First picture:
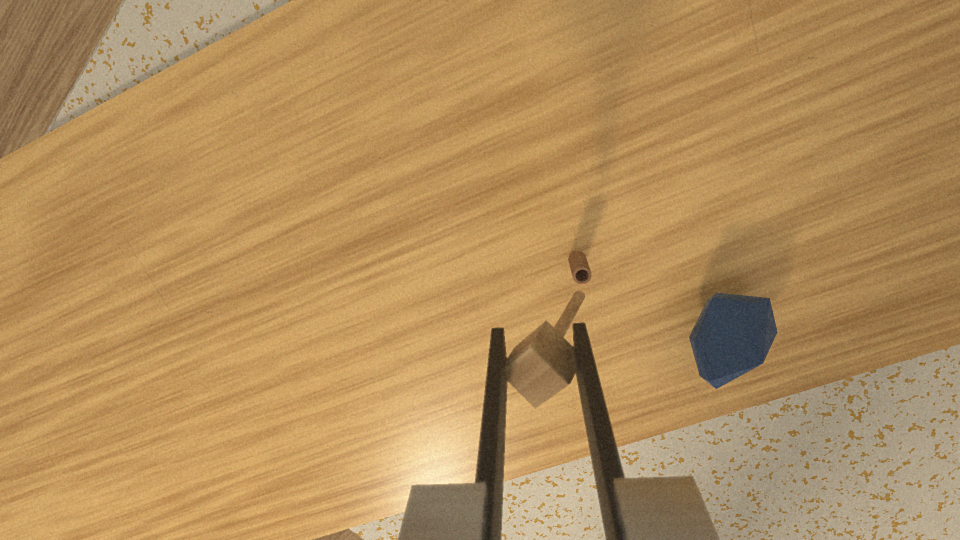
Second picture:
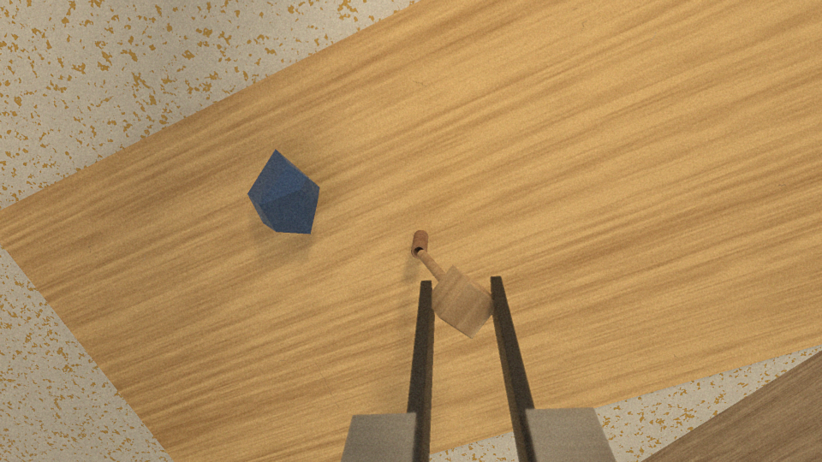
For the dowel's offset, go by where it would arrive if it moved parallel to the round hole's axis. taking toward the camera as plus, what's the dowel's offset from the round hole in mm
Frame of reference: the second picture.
+4 mm
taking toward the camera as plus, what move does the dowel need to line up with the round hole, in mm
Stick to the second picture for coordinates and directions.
-4 mm
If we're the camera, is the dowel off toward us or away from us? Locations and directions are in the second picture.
toward us
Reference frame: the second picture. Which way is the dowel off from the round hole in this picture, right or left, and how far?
Right, 2 mm
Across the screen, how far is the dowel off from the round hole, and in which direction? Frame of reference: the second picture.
2 mm to the right
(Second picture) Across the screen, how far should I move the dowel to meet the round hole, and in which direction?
2 mm to the left
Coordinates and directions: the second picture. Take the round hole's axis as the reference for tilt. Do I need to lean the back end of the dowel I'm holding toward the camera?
No.
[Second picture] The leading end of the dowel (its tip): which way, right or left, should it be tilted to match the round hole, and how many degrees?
Right, 19.0°
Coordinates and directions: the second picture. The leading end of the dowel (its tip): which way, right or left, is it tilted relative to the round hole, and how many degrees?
Left, 19.0°
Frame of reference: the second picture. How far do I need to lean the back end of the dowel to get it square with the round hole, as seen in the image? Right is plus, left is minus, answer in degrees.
-19.0°
